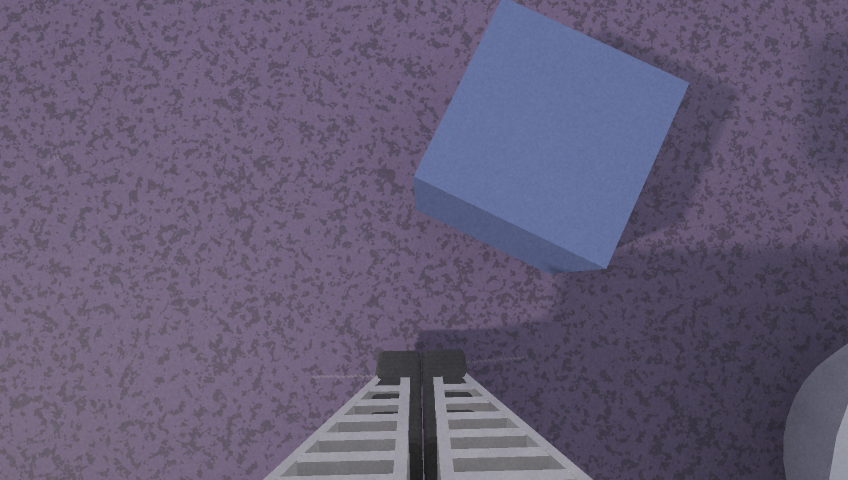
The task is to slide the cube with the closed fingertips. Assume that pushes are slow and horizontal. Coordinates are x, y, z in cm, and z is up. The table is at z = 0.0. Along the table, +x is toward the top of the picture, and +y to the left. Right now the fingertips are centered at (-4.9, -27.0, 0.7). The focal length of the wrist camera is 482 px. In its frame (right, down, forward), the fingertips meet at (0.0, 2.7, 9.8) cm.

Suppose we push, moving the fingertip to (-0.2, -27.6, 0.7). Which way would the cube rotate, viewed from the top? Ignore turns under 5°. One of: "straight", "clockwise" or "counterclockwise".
clockwise

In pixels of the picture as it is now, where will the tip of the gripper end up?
(451, 148)

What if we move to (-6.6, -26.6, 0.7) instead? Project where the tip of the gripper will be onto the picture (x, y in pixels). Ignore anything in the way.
(403, 459)
